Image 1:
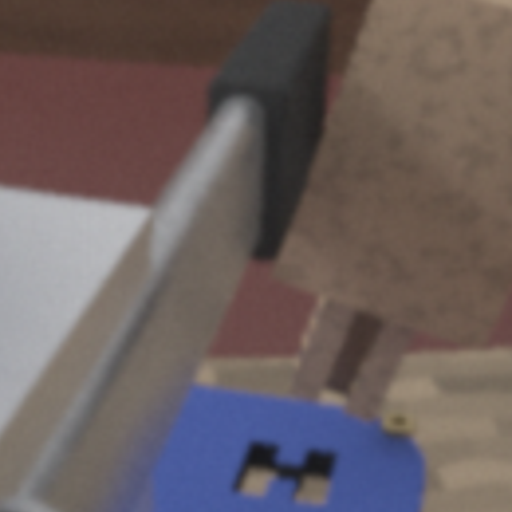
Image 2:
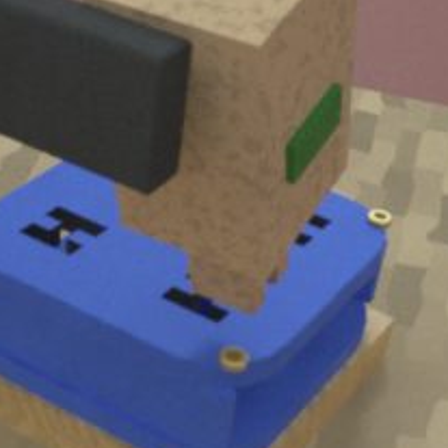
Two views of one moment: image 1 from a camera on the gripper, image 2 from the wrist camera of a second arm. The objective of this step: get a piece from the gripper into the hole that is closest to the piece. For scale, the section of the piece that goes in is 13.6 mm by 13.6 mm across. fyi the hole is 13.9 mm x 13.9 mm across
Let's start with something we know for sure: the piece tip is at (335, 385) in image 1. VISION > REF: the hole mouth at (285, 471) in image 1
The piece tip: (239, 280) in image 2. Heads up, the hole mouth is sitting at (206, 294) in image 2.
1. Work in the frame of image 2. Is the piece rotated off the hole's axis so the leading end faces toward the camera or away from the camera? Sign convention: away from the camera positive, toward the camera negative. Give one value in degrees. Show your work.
If it were straight, the piece would be seen about 55° from end-on
It's seen about 41° from end-on
Its top leans 55 - 41 = 14° toward the camera, so its leading end points away from the camera
=> +14

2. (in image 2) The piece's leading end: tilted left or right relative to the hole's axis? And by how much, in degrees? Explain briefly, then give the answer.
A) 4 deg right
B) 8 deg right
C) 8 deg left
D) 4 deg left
Leading end at (239, 280)
50 mm back along its center line: (229, 66)
If it were straight, that would be at (277, 28)
The difference has a component of 42.2 px left
At about 6.31 px/mm, that's 42.2 / 6.31 = 6.7 mm
Its top leans asin(6.7 / 50) = 8° that way, so its leading end points right
=> B

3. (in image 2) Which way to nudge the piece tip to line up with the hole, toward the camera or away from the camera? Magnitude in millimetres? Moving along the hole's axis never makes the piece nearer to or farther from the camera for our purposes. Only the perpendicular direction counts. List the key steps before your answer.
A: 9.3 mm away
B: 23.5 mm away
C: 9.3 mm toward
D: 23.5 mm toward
Image 2: leading end at (239, 280), hole at (206, 294)
Image 1: leading end at (335, 385), hole at (285, 471)
Let g be the gap along the axis, d the offset away from image 2's camera, and s the offset to the right in image 2
s ≈ 6.0 mm
In image 2 it looks 3.3 mm out along the axis: 0.81 g + 0.58 d - 0.01 s = 3.3
In image 1 it looks 7.0 mm across the axis (right is positive): -0.95 d - 0.3 s = 7.0
Solving: g = 10.8 mm, d = -9.3 mm
=> A

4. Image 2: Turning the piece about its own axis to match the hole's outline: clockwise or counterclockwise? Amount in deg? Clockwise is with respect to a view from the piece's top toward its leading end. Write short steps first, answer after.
Across its leading end, its midline runs from (210, 269) to (269, 292)
Matched to the hole, that would run from (211, 268) to (269, 293)
So it's rolled about 2° counterclockwise
=> Clockwise, 2 deg

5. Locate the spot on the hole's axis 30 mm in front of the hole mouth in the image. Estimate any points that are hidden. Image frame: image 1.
(293, 301)

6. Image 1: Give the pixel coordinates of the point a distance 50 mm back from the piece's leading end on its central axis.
(453, 103)

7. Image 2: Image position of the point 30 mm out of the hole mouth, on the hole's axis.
(223, 163)

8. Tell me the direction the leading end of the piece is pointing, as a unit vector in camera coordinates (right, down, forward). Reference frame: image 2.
[0.08, 0.59, 0.80]

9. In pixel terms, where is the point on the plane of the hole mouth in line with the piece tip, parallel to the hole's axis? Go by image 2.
(233, 325)

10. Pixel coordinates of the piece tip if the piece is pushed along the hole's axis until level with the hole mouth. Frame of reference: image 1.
(331, 442)
